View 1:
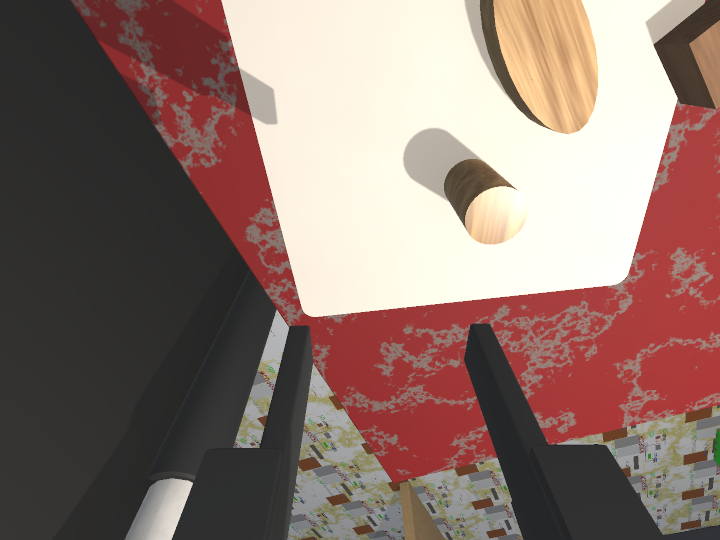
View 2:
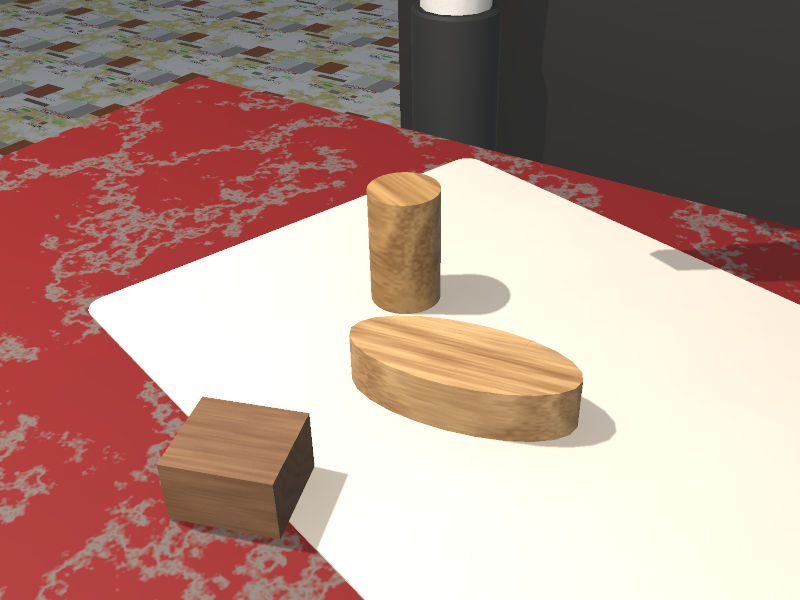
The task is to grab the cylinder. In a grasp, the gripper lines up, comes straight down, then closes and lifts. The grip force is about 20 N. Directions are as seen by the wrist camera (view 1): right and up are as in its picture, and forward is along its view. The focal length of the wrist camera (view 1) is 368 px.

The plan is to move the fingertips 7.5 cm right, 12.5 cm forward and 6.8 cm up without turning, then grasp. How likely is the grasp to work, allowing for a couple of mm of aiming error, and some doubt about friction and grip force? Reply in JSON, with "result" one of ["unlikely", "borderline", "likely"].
{"result": "likely"}

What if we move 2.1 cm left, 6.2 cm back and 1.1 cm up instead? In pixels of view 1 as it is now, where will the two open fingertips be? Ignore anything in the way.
(163, 349) and (447, 345)

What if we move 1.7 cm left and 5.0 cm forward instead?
(290, 322) and (402, 320)

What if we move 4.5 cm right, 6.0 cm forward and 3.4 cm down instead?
(412, 383) and (519, 382)

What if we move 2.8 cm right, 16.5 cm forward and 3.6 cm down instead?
(372, 347) and (441, 346)

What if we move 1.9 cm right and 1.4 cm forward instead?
(364, 334) and (503, 333)

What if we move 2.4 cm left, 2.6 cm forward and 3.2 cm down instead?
(265, 403) and (393, 402)

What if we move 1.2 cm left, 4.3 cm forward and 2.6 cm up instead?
(299, 269) and (415, 268)

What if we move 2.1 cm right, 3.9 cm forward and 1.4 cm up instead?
(366, 296) and (485, 295)
